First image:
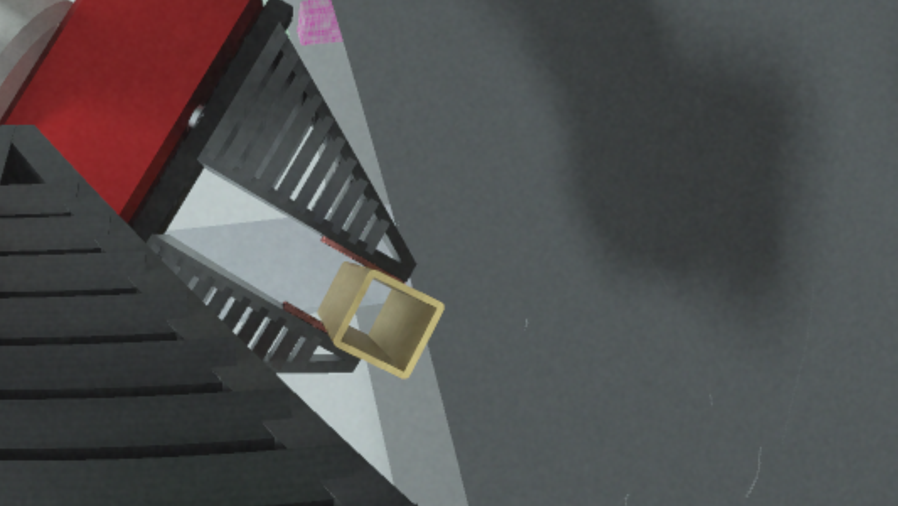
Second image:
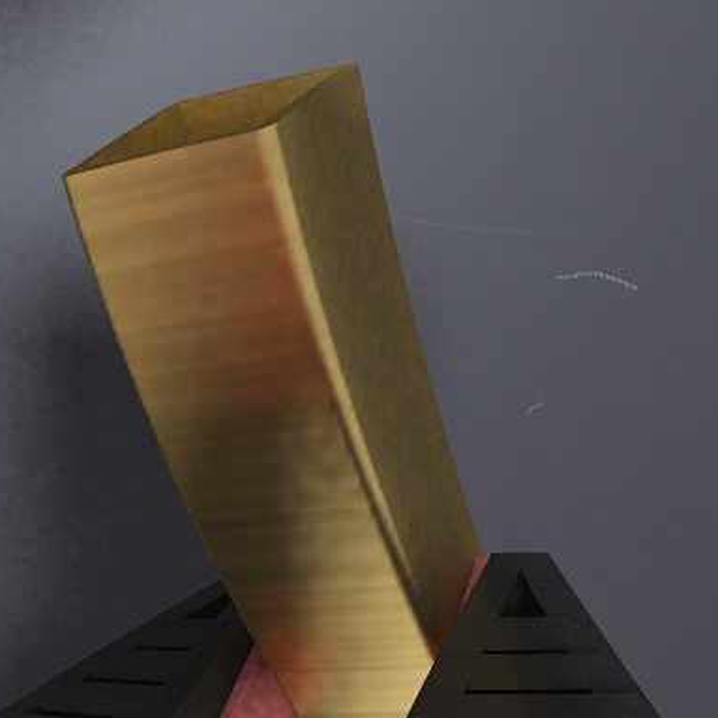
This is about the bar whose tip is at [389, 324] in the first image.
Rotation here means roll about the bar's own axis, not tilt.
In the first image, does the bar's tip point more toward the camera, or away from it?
toward
